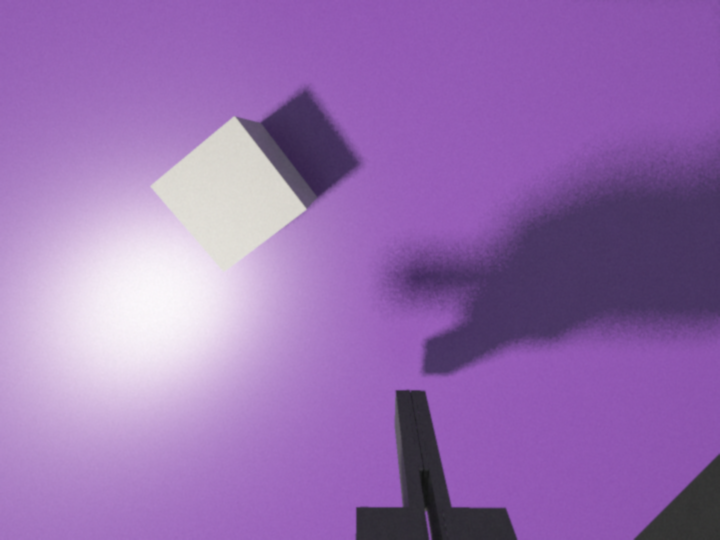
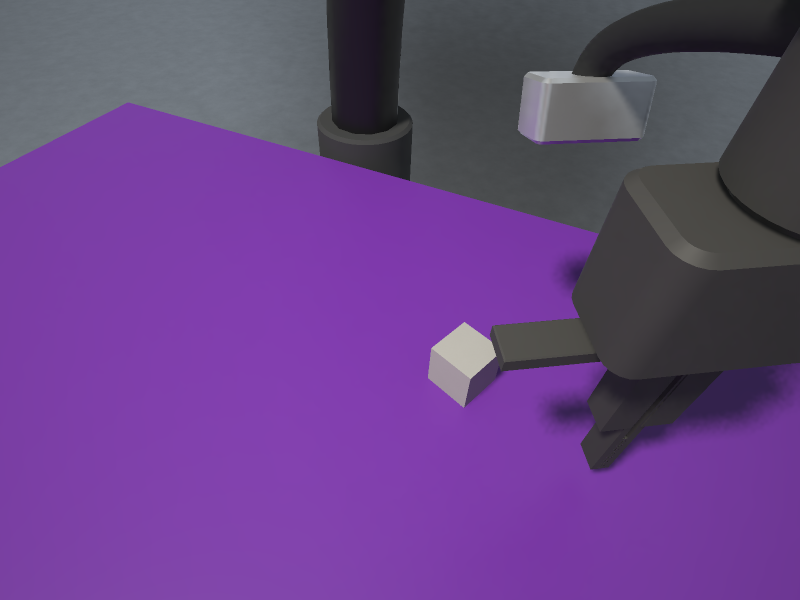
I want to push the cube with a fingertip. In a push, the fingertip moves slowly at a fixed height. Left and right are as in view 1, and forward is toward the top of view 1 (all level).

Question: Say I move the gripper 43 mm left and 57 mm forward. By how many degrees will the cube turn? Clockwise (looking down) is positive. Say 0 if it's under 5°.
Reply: 0

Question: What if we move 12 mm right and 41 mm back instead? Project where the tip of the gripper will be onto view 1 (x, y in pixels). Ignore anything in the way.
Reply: [443, 519]

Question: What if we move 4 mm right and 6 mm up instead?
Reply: [424, 420]
